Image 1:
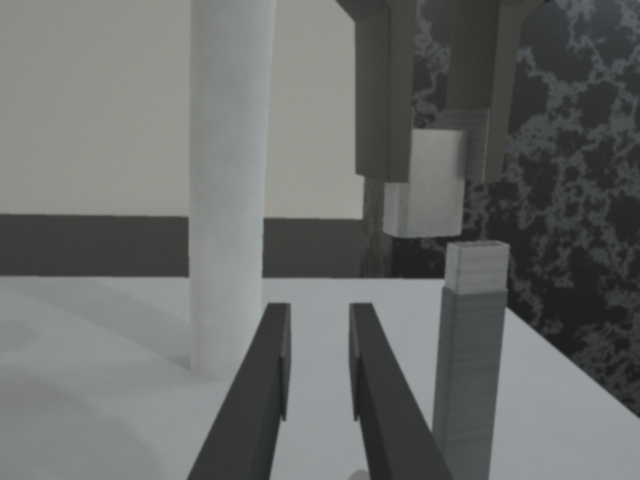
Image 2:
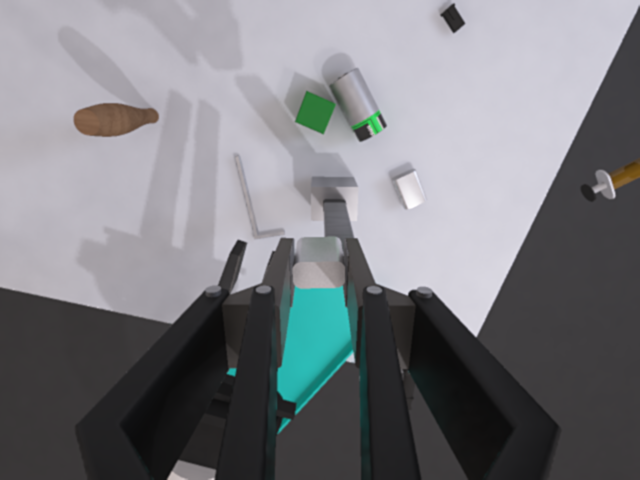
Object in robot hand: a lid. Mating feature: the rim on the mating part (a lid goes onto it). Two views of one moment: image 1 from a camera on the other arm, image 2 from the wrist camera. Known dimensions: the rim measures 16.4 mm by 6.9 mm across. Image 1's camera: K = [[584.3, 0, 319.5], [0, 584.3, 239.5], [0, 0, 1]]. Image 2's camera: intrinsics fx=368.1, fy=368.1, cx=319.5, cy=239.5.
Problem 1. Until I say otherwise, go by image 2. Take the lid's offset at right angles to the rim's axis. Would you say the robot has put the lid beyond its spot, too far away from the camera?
No
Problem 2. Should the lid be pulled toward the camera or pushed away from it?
pushed
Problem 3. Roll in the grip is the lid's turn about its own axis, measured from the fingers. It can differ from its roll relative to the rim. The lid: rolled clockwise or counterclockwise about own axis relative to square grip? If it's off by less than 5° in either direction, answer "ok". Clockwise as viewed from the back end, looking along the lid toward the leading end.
ok
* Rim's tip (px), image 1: (478, 244)
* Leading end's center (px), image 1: (421, 232)
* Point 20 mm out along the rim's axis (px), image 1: (484, 172)
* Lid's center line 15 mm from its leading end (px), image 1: (425, 180)
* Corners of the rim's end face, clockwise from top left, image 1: (446, 243), (496, 240), (511, 245), (459, 248)
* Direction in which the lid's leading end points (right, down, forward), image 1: [-0.03, 0.98, 0.21]
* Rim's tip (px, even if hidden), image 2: (342, 267)
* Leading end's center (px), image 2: (319, 248)
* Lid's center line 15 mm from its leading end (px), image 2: (319, 261)
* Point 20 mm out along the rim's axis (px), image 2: (345, 286)
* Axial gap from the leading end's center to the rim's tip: 1.7 mm
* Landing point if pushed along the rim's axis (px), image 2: (319, 246)
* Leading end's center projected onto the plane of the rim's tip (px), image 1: (421, 238)
